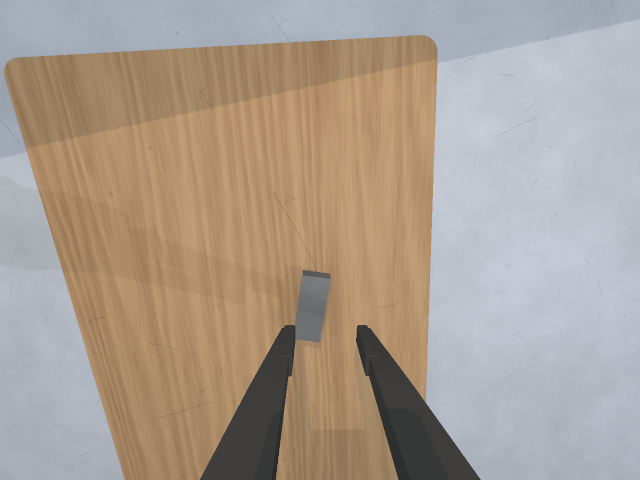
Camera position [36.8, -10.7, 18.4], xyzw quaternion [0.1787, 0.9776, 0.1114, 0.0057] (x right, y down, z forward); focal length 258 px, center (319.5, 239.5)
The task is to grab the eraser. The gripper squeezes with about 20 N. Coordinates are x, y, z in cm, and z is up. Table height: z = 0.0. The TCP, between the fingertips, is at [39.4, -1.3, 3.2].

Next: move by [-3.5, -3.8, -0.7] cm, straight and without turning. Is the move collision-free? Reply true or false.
true

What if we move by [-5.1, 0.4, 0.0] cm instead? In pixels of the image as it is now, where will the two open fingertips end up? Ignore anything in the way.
[371, 313] and [432, 313]
